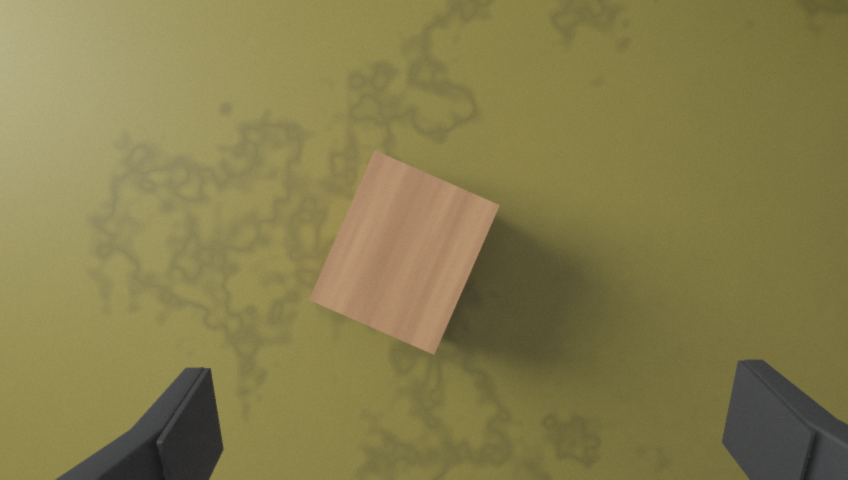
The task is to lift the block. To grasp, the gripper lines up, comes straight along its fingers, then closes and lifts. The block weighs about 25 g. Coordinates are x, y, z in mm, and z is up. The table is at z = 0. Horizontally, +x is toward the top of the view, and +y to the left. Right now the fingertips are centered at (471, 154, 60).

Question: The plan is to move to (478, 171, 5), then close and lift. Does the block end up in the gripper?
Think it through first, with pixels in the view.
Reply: Open fingertips: (229, 336) and (577, 331)
Their height above the table: 5 mm
Way in: clear.
The fingers overlap it by 21 mm from their tips.
They meet a corner or a slope.
That's too steep for friction to hold.
Answer: No

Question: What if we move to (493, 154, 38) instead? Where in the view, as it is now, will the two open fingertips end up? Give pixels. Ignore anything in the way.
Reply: (251, 294) and (679, 289)
